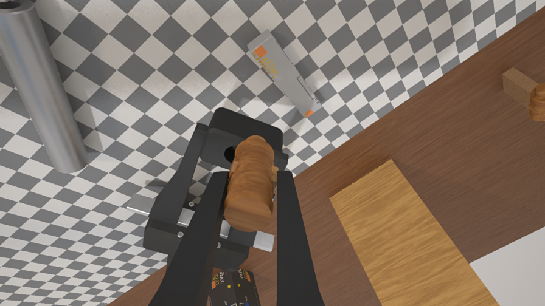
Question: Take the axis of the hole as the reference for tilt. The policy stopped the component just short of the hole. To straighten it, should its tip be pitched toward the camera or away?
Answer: Its tip should be pitched toward the camera.
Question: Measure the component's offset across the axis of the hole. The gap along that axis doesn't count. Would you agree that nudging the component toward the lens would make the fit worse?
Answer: Yes
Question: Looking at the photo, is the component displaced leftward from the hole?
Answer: No
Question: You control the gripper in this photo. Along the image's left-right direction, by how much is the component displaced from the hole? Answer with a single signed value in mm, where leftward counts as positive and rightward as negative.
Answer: -10 mm
